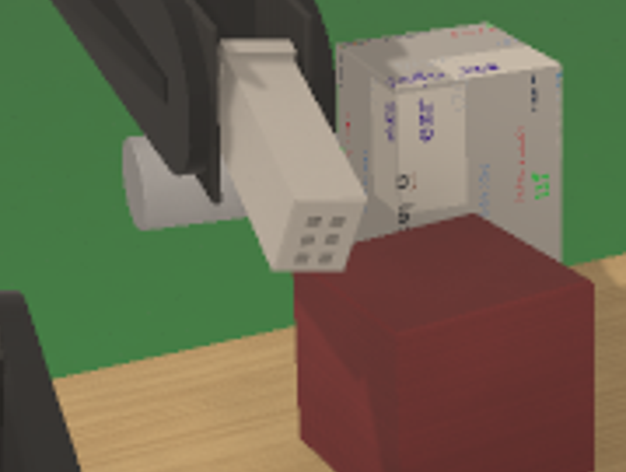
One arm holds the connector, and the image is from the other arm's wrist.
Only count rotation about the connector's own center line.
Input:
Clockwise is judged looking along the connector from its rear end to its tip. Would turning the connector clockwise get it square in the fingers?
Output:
yes
